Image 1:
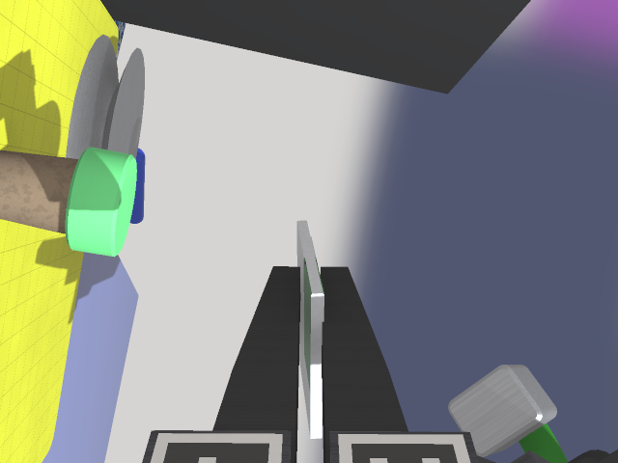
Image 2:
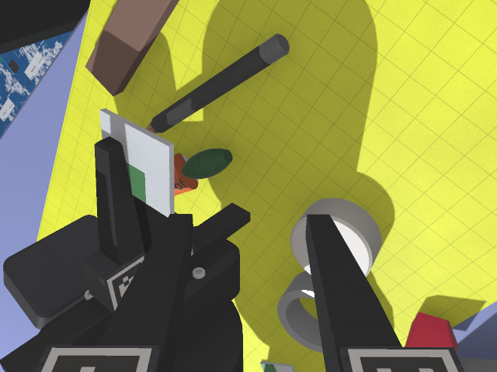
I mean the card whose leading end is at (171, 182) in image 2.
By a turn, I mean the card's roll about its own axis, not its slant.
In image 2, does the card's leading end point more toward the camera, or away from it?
toward
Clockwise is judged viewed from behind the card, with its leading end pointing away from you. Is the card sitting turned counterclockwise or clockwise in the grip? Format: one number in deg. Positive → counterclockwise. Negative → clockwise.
6
